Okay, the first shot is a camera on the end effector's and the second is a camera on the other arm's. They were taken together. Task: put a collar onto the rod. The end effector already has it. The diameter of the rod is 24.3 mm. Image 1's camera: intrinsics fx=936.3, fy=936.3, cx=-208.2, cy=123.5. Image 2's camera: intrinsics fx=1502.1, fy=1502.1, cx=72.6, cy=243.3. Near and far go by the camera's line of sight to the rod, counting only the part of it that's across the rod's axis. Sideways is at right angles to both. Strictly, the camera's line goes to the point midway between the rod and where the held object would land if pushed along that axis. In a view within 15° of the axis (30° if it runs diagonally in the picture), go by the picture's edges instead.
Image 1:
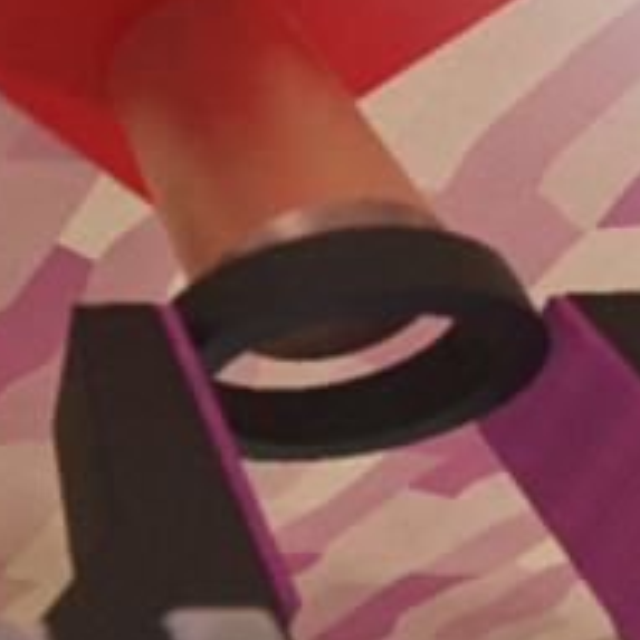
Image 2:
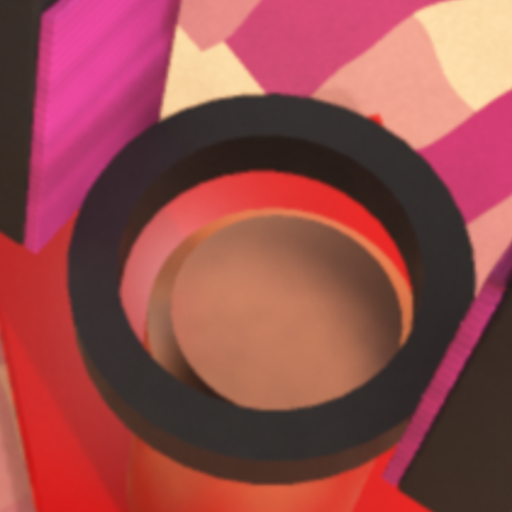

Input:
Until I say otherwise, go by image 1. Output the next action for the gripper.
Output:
Tilt the collar's rear end 4° right and 6° towards the camera, pivoting on its leading end. Shift the collar 2 mm right. Then push it straight on.
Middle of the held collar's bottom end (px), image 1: (318, 326)
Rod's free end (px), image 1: (331, 300)
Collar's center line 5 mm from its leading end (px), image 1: (337, 372)
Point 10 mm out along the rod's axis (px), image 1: (378, 385)
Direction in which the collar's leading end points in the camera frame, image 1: [0.02, -0.72, 0.69]
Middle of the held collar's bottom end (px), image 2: (265, 298)
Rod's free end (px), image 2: (286, 312)
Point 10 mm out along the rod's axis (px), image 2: (303, 252)
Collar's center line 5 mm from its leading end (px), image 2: (268, 274)
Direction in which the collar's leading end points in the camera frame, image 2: [0.06, 0.44, 0.89]
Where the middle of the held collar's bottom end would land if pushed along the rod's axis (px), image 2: (262, 311)
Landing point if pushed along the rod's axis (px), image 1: (309, 308)
